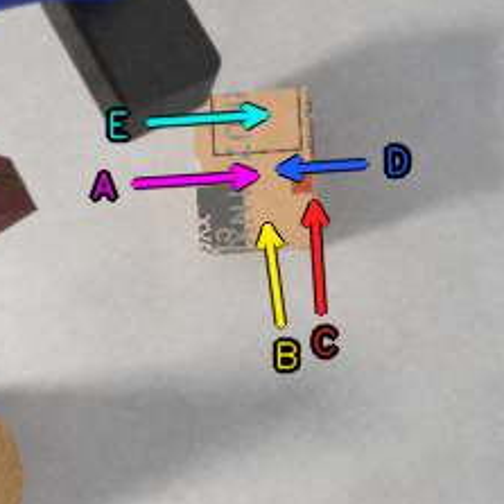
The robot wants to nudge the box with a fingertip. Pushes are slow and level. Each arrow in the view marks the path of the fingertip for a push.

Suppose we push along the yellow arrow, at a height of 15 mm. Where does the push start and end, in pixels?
From (280, 324) to (267, 227)

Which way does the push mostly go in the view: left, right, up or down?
up

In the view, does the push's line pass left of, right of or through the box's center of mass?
Through it

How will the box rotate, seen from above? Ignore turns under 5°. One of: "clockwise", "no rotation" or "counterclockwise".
no rotation
